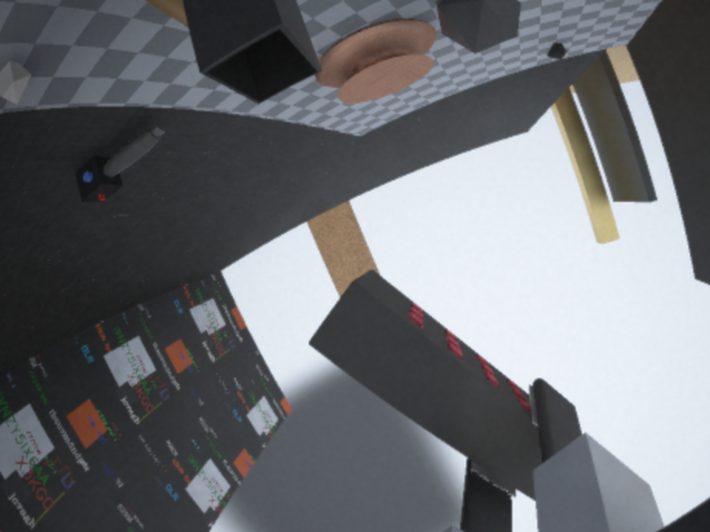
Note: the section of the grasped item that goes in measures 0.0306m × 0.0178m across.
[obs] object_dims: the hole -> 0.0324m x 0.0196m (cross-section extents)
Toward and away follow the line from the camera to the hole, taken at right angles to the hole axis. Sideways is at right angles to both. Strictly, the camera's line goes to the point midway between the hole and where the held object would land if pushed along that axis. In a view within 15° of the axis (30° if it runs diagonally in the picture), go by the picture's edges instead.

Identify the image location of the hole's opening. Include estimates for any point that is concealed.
(267, 70)
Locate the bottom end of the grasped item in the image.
(342, 300)
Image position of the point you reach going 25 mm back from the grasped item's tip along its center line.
(418, 359)
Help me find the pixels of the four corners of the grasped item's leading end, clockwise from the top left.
(352, 281), (370, 269), (335, 315), (308, 341)
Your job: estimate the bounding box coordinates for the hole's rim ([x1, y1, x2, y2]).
[206, 28, 318, 102]
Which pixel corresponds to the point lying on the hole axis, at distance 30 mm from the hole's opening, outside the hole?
(302, 164)
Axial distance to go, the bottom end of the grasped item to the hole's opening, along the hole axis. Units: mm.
66.8 mm
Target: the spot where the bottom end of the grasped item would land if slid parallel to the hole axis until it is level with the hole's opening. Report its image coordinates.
(253, 75)
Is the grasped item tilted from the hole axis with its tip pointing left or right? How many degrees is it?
27° left
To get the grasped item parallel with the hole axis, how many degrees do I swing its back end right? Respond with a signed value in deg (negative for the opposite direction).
-27
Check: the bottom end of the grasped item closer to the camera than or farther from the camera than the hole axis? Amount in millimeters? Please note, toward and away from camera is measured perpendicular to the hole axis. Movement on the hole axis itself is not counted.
0.7 mm closer
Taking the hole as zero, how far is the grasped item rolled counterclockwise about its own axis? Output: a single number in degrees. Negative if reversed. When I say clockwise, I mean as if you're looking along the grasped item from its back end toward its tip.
-3
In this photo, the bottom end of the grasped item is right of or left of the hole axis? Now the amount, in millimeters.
4.0 mm left
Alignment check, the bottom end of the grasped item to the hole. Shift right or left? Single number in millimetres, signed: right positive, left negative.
+4.0
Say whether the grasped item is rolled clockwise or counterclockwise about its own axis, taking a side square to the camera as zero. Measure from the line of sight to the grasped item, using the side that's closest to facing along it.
counterclockwise
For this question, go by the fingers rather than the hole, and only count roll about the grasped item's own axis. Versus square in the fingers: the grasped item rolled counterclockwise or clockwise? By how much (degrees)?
16° clockwise
